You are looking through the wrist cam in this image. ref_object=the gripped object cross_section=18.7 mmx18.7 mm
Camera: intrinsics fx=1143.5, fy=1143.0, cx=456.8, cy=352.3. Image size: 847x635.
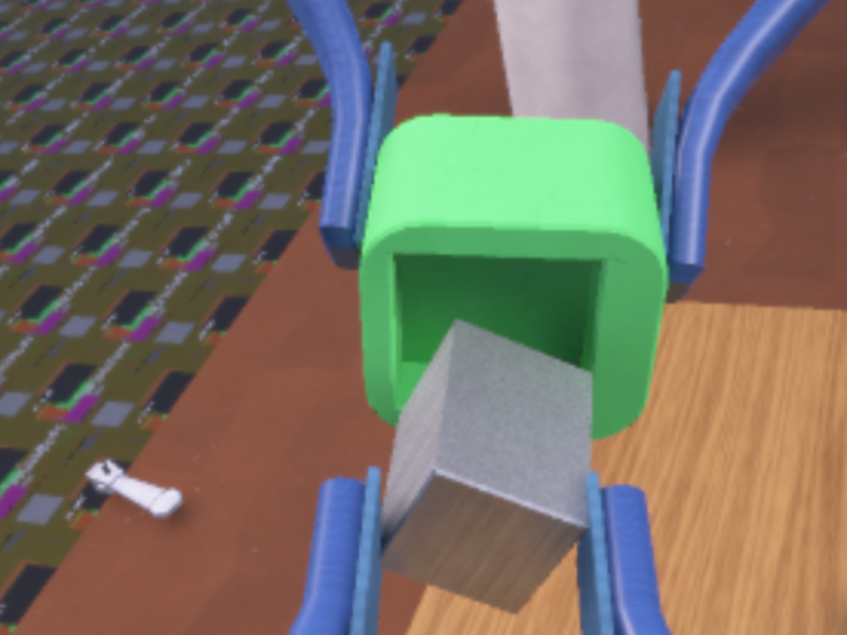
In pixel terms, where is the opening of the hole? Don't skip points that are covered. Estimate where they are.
(493, 339)
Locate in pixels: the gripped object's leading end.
(493, 392)
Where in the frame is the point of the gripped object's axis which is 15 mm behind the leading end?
(484, 477)
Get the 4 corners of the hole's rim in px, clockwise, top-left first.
(392, 256), (602, 263), (583, 413), (397, 407)
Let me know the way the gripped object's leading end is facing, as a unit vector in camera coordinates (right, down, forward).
[0.09, -0.65, 0.75]
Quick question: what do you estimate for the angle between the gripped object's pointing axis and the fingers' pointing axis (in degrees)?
4
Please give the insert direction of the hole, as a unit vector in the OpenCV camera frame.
[0.04, -0.66, 0.75]
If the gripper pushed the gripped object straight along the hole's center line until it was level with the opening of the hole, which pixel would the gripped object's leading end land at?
(493, 371)
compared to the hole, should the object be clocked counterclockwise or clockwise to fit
counterclockwise
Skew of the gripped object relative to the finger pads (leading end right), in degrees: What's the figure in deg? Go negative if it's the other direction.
4
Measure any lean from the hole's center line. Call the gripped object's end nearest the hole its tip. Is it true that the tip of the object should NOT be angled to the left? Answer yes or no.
no
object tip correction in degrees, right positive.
-3
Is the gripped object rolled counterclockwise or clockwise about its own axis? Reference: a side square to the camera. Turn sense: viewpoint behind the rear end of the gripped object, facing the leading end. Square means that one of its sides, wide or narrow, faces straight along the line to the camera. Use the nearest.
clockwise
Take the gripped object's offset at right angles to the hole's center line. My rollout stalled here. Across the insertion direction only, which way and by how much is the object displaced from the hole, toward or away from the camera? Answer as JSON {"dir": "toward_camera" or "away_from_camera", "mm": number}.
{"dir": "away_from_camera", "mm": 6}
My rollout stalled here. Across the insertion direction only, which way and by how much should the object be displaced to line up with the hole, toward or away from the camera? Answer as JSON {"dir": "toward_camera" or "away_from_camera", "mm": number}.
{"dir": "toward_camera", "mm": 6}
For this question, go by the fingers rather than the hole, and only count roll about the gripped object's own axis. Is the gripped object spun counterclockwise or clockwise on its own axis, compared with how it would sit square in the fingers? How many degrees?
23° clockwise
